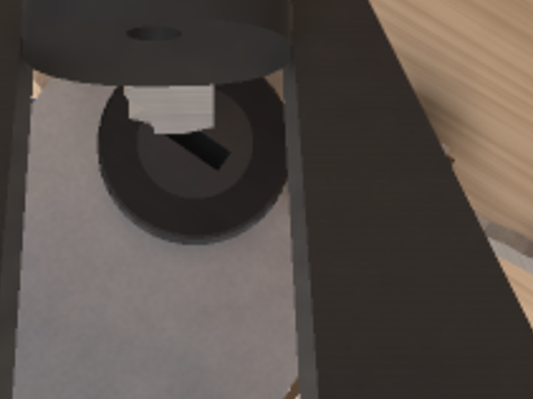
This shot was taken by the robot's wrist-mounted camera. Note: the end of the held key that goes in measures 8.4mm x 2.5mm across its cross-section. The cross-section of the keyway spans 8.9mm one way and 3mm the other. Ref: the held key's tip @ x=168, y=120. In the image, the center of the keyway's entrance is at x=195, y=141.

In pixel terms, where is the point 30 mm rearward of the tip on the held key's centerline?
x=157, y=35
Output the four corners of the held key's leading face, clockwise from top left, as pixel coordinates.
x=154, y=107, x=182, y=107, x=182, y=134, x=154, y=134
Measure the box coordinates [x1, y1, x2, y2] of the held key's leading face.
[154, 107, 182, 134]
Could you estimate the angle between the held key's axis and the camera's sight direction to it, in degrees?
13 degrees
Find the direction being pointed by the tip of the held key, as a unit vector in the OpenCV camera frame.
[0.03, 0.30, 0.95]
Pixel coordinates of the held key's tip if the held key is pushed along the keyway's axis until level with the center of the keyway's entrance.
x=168, y=235
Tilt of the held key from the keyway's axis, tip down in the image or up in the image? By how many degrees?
up, 2 degrees
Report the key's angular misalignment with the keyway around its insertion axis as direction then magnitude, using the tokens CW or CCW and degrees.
CCW 35
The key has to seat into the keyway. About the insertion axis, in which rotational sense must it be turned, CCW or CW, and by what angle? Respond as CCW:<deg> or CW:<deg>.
CW:35
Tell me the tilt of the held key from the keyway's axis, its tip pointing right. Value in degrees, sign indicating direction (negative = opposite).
+2
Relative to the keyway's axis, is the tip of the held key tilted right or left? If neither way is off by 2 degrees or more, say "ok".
ok
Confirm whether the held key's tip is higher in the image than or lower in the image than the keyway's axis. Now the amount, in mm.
lower, 11.7 mm
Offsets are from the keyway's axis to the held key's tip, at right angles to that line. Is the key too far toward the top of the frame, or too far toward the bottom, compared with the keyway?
Too far toward the bottom
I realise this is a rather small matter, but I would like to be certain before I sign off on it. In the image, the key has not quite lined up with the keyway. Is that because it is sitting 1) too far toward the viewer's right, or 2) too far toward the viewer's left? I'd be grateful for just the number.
2
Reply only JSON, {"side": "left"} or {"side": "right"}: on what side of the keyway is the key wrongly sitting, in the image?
{"side": "left"}
